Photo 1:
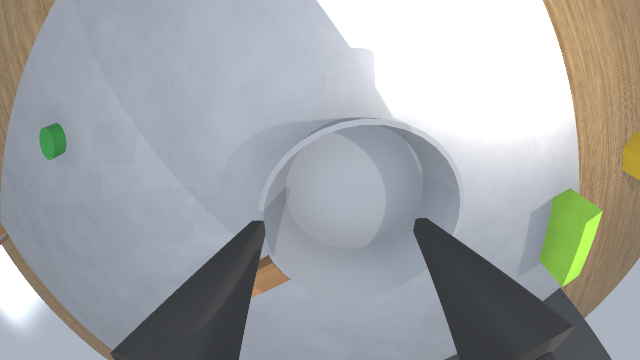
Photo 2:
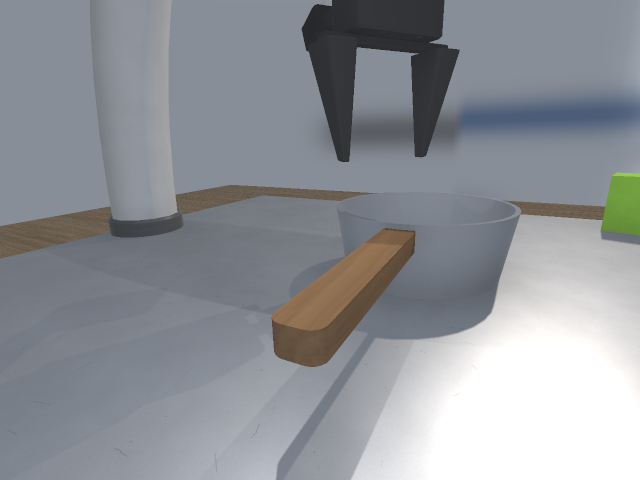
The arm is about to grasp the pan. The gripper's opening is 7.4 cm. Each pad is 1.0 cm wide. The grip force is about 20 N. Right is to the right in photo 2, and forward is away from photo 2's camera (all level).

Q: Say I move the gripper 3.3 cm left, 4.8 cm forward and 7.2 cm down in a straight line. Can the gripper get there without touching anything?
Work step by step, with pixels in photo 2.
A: Path of the gripper's tip: (384, 159) to (342, 227)
Height above the table: 9.4 cm to 2.2 cm
After 5.5 cm, a finger hits the pan at (391, 178).
Answer: No.
